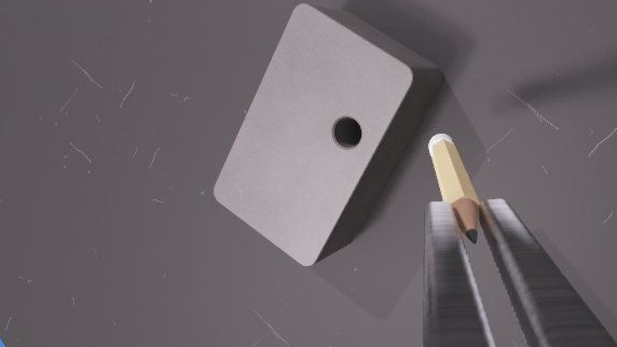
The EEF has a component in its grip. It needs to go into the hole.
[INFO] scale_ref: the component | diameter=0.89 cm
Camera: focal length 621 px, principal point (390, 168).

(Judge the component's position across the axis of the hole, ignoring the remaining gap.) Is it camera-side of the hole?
Yes.

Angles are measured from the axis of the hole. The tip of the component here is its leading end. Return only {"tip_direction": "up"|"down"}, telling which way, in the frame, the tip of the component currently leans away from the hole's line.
{"tip_direction": "up"}

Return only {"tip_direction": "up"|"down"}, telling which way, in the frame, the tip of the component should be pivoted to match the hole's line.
{"tip_direction": "down"}

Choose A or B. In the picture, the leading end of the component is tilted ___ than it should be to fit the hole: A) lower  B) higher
B

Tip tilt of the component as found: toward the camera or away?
As found, the tip is tilted 20° away from the camera.

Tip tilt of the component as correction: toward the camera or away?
As correction, the tip should be tilted 20° toward the camera.

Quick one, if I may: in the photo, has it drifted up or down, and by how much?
Down, 13.1 mm

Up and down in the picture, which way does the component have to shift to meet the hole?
Up
